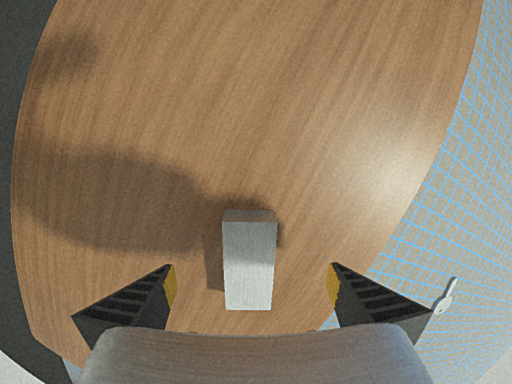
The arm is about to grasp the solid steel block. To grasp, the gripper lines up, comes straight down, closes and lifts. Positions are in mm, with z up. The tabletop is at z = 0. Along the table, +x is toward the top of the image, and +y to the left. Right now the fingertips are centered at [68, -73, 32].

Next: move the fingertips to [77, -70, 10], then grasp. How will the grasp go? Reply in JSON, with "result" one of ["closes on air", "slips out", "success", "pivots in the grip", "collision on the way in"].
{"result": "success"}

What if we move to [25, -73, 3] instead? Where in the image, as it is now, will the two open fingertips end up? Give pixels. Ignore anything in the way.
[195, 299] and [307, 298]
